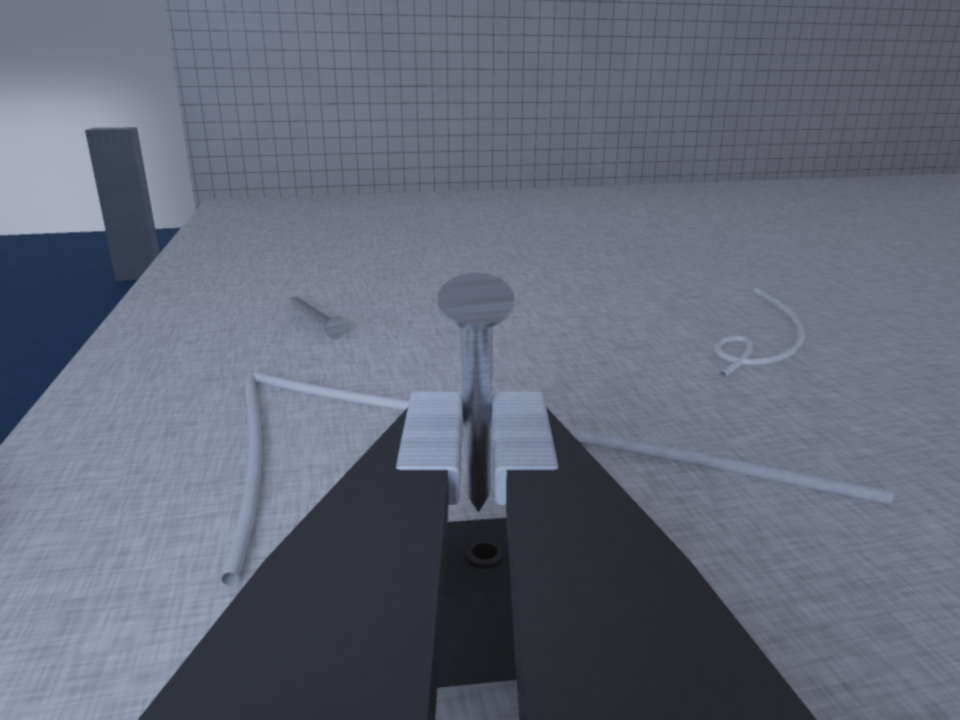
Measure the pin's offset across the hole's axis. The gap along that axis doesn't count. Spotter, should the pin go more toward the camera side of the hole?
Yes
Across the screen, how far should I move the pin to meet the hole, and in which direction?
2 mm to the right
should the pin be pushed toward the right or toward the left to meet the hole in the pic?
toward the right
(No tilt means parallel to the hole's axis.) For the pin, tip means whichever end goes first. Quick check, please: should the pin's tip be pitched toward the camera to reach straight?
Yes
